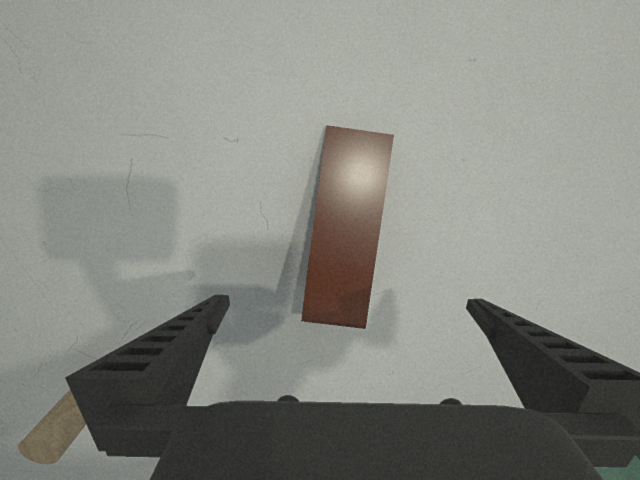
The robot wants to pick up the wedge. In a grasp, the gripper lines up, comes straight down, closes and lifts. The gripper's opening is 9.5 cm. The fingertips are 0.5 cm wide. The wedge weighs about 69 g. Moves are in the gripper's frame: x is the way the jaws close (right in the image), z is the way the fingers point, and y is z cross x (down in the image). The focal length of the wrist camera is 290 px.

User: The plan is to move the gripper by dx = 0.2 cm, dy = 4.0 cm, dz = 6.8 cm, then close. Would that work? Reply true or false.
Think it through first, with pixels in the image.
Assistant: Open fingertips: (270, 291) and (411, 293)
Their height above the table: 0.3 cm
Way in: clear.
The fingers overlap it by 3.5 cm from their tips.
Width at the pads: 3.4 cm
Once gripped, the pads press on it head-on.
Weight: about 69 g
Center of mass: (341, 248), 3.7 cm horizontally from the middle of where it's gripped
The pads can hold that.
Answer: true
